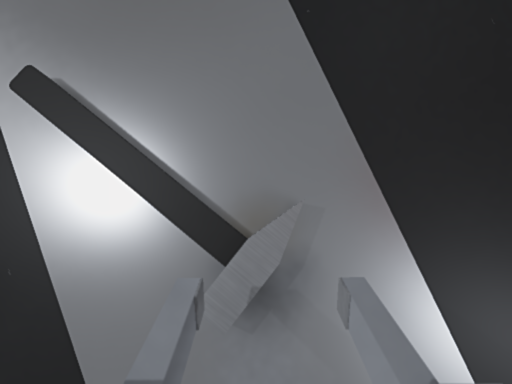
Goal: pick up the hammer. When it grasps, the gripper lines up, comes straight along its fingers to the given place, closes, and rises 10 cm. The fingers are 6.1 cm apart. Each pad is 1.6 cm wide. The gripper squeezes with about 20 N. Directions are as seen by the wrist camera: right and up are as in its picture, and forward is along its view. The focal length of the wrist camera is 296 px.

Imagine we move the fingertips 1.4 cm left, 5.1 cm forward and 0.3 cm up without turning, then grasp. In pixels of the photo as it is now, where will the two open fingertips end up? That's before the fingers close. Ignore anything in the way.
(196, 260) and (293, 260)

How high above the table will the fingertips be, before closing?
1.7 cm

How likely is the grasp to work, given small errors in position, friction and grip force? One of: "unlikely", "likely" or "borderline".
borderline

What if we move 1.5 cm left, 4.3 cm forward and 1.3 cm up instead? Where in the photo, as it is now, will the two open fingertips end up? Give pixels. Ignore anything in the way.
(191, 248) and (293, 247)

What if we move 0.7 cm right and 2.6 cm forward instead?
(225, 277) and (337, 276)

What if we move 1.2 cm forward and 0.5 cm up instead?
(208, 275) and (331, 274)

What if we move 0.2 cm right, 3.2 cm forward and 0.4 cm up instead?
(217, 267) and (325, 266)
